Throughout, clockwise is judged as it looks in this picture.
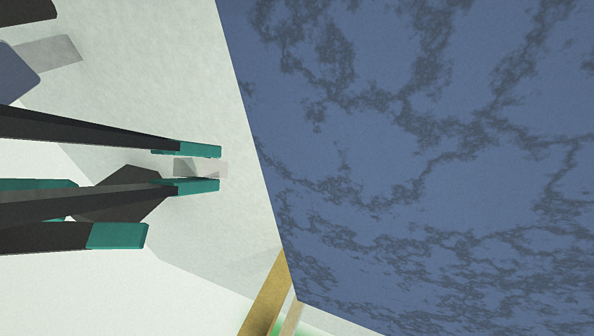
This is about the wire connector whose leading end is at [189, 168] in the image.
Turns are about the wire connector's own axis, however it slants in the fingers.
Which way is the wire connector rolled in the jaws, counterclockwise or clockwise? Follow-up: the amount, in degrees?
4.6° clockwise
